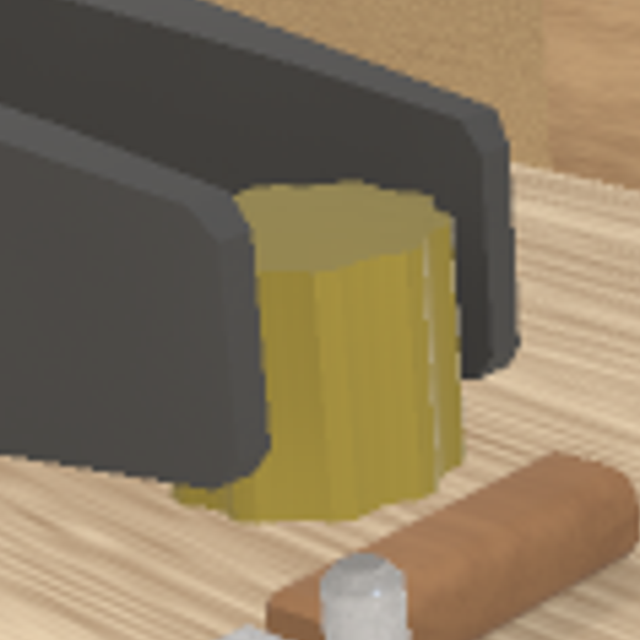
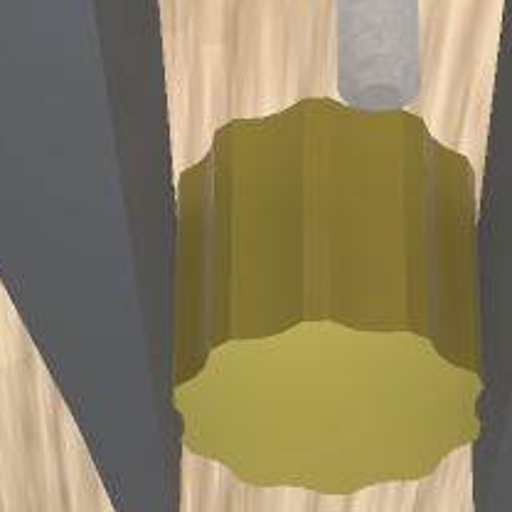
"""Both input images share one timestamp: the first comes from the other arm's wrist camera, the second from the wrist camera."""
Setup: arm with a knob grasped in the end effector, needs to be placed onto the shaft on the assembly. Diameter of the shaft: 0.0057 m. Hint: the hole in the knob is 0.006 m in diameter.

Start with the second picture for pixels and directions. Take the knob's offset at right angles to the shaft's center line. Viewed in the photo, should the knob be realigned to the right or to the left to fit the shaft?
Right
